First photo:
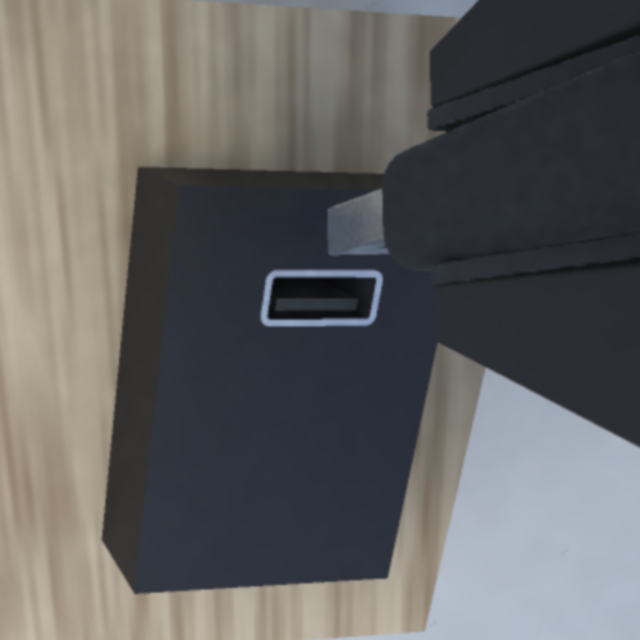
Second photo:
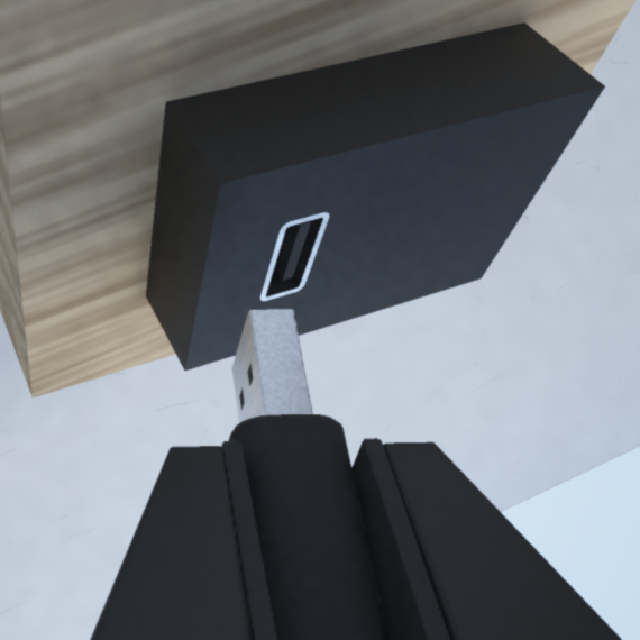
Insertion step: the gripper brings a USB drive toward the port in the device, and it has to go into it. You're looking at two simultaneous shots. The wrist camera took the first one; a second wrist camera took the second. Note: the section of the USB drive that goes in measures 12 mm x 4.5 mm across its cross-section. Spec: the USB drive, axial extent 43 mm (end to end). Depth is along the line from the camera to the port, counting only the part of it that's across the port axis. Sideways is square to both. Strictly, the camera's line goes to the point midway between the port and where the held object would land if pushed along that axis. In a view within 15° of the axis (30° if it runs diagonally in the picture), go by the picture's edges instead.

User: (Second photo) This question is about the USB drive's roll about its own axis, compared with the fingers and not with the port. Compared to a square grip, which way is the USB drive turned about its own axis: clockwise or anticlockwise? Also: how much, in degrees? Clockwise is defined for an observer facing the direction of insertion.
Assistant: 0°
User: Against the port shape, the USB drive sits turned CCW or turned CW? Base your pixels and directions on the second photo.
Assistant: CCW
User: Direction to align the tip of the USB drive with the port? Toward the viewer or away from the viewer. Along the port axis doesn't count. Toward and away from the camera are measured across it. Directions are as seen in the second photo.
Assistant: away
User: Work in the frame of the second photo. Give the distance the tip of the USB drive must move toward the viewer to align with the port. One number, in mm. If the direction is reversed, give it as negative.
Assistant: -4.8
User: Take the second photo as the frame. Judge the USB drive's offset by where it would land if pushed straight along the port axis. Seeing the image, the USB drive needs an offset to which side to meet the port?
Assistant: The right
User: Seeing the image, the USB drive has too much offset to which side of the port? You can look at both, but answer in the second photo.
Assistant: The left
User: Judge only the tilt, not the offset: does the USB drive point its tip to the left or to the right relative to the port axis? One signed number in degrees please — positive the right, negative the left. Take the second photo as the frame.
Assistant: 19
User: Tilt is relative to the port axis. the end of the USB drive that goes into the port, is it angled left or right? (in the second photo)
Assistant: right
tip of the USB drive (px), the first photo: (385, 230)
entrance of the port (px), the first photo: (321, 298)
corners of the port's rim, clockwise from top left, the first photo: (272, 276), (377, 276), (369, 319), (266, 319)
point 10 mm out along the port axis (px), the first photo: (370, 324)
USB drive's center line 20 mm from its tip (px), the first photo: (516, 193)
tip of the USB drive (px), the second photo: (260, 339)
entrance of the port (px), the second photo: (293, 258)
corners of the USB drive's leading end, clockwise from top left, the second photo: (248, 307), (293, 307), (271, 367), (231, 367)
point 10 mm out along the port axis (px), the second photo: (338, 323)
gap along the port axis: 9.1 mm
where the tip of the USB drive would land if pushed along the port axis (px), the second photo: (222, 277)
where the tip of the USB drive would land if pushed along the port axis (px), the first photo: (338, 213)
